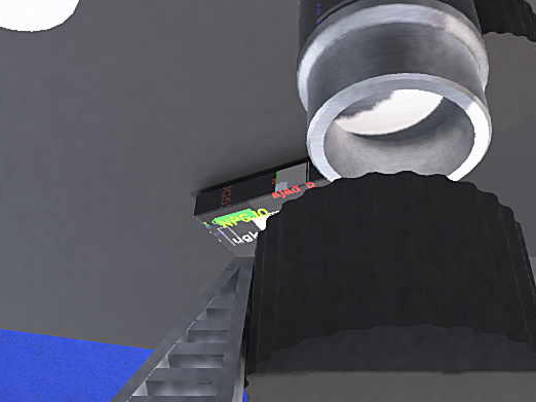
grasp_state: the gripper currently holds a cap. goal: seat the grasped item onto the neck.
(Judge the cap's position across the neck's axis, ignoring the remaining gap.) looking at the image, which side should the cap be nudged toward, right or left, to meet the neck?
right

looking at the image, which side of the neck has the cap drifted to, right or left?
left

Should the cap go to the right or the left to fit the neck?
It should go to the right.

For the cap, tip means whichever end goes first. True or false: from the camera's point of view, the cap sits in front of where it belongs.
True
